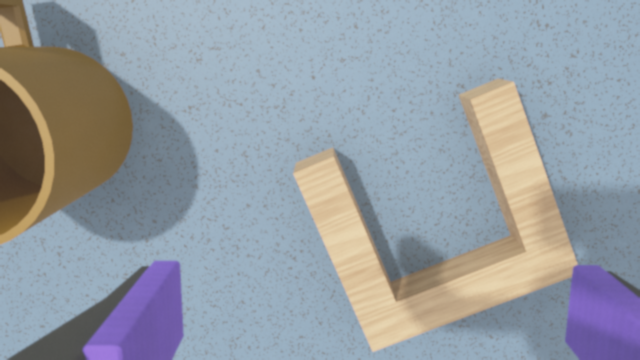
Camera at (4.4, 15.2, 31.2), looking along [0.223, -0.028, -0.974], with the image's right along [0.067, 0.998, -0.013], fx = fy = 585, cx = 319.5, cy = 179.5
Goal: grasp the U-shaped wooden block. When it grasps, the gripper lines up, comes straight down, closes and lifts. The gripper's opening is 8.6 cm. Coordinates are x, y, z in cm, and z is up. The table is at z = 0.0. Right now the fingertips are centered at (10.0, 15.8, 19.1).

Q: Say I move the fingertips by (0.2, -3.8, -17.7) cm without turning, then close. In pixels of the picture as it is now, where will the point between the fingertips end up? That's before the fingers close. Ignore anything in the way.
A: (274, 163)

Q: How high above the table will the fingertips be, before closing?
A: 1.4 cm

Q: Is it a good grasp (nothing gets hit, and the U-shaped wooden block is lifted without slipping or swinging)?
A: No.

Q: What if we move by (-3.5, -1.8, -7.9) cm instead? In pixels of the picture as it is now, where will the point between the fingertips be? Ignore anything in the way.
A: (298, 112)

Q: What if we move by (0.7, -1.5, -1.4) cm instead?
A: (309, 305)
